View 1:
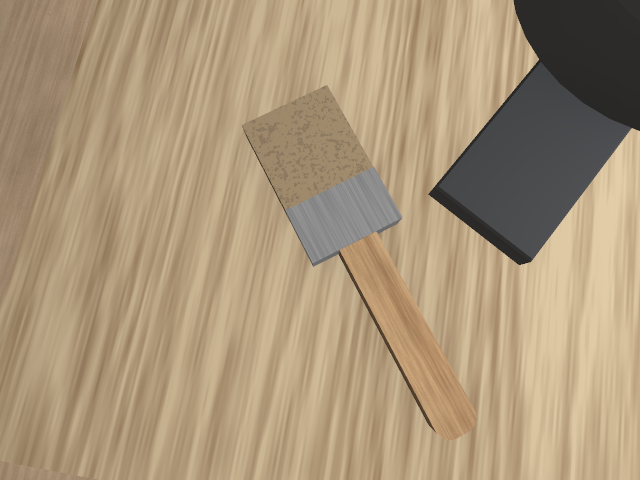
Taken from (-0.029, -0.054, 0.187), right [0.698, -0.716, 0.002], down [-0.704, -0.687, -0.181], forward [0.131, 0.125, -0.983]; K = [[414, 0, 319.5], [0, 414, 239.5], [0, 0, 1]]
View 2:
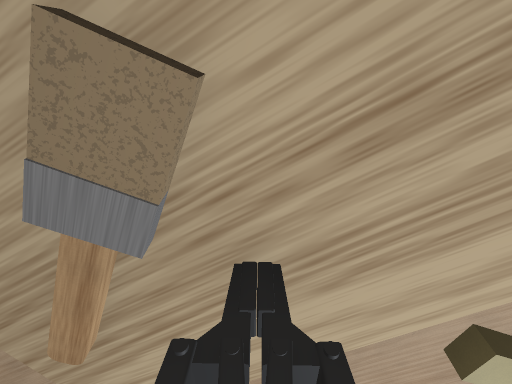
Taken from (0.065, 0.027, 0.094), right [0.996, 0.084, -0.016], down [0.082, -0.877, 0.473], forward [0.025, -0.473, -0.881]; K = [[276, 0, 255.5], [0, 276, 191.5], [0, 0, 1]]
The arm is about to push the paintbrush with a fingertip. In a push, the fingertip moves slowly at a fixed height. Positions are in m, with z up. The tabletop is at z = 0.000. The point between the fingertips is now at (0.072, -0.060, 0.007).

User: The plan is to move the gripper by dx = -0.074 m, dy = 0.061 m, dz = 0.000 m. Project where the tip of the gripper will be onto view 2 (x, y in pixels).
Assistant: (39, 115)

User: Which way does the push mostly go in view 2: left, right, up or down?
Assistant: left

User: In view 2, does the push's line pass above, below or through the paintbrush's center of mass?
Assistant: Above it

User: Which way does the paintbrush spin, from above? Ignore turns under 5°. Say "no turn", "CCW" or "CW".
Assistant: CCW

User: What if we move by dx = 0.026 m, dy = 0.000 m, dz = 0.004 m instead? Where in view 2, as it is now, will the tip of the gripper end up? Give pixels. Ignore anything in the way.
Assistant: (320, 286)
